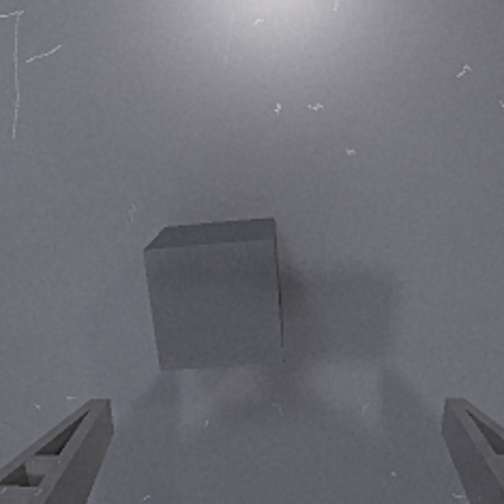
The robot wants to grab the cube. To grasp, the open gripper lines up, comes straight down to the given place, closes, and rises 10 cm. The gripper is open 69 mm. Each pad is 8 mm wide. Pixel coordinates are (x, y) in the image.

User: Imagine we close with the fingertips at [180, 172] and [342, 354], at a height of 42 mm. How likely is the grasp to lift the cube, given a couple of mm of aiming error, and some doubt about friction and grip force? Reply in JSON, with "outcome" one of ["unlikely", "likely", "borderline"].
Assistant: {"outcome": "unlikely"}
